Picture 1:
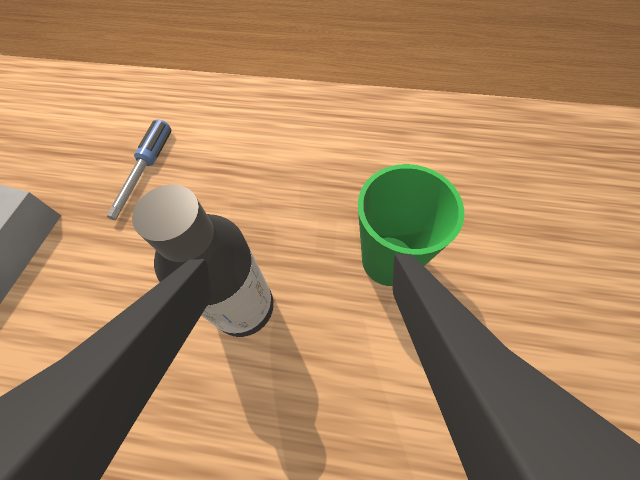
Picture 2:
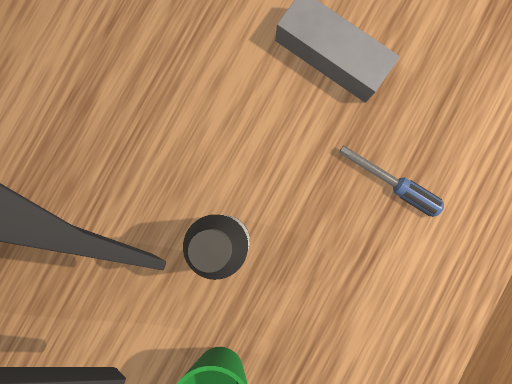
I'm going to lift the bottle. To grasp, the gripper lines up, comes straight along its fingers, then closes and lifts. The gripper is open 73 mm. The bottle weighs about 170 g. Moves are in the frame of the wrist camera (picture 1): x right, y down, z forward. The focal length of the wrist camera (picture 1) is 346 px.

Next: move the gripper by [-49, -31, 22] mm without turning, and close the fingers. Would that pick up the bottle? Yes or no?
Yes

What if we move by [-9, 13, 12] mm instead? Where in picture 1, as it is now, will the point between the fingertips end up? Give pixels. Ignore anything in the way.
[281, 304]

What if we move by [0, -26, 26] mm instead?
[303, 215]
